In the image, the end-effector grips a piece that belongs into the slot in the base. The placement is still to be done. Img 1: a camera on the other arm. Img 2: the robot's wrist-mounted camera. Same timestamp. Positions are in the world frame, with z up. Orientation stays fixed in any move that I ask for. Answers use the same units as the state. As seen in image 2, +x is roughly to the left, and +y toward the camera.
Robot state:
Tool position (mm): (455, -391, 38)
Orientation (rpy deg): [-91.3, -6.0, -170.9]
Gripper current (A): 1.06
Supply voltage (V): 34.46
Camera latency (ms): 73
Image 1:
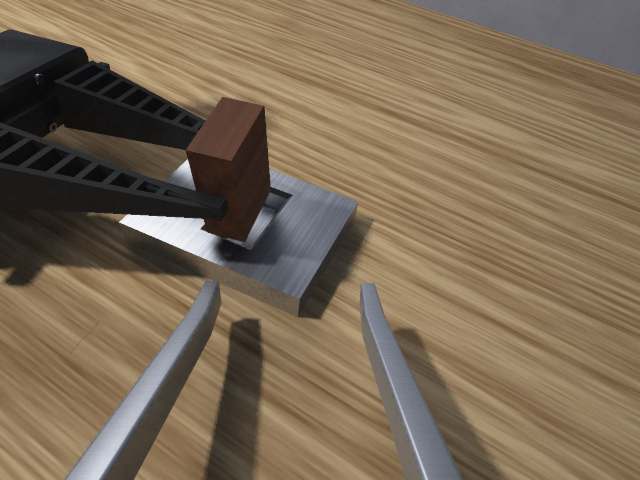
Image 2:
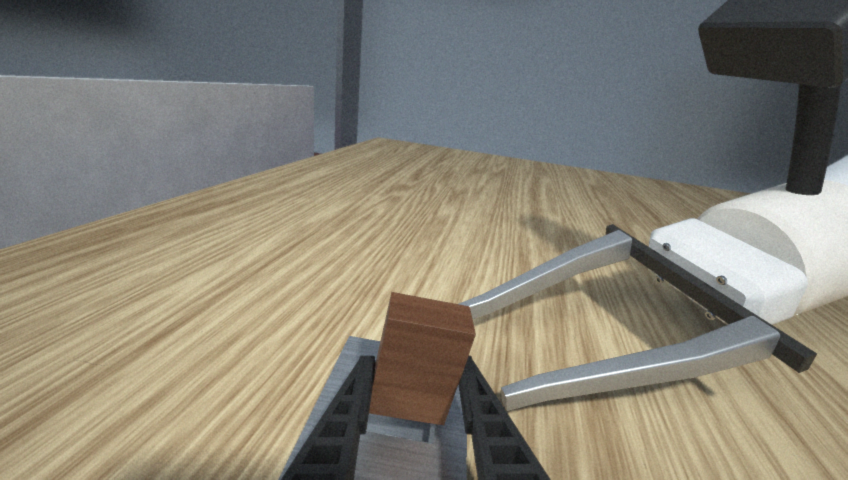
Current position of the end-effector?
(455, -391, 38)
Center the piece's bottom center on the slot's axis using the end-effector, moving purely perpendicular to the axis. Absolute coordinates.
(462, -391, 38)
